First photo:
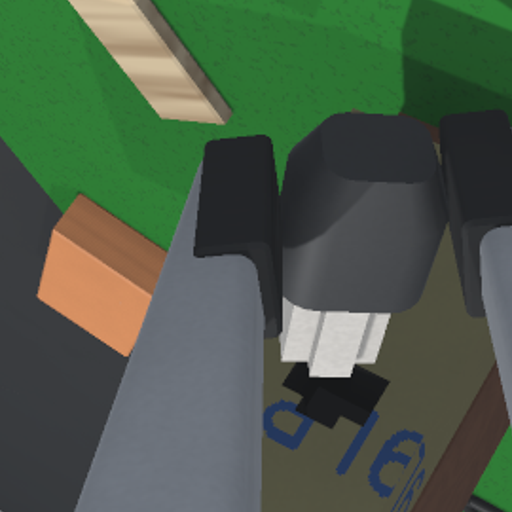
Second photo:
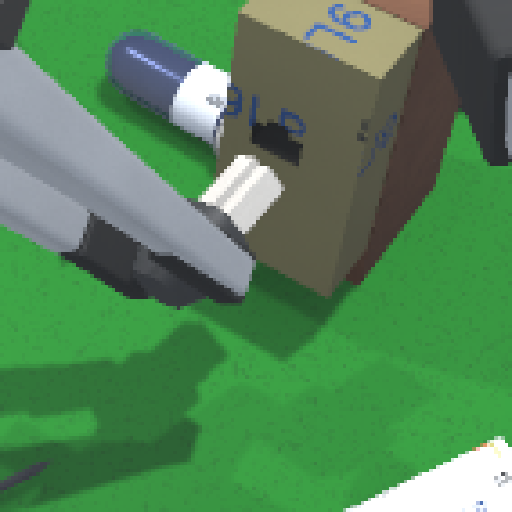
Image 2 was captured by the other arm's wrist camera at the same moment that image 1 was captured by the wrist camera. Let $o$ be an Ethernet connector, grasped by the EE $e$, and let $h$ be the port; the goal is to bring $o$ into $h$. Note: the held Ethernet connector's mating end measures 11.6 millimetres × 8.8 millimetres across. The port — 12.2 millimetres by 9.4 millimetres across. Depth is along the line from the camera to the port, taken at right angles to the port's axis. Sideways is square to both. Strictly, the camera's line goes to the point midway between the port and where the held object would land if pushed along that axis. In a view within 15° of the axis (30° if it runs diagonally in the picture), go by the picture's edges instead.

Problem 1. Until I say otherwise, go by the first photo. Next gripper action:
Swing the Ethernet connector's back end 15° left and 8° toward the camera, pivoting on its tip. Twist it 34° clockwise, as seen from its back end. Shift the Ethernet connector 1.8 mm toward the camera. Then slide it straight in.
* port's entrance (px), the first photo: (335, 383)
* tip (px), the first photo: (325, 341)
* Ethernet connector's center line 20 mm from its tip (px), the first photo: (353, 237)
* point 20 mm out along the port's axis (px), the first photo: (323, 313)
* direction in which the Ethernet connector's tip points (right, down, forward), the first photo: [-0.14, 0.62, 0.77]
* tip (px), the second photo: (259, 173)
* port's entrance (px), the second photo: (276, 143)
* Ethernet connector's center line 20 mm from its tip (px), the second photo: (200, 240)
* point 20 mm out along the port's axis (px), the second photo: (227, 197)
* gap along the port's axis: 8.9 mm
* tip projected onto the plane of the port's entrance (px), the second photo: (281, 150)
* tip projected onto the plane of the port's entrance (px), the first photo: (331, 371)
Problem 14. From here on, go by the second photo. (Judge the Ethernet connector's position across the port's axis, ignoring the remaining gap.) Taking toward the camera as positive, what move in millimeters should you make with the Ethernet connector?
0.6 mm
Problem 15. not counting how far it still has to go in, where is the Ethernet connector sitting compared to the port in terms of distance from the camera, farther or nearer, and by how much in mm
farther, 0.6 mm
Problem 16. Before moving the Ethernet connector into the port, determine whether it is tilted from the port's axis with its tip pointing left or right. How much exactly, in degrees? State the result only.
0°
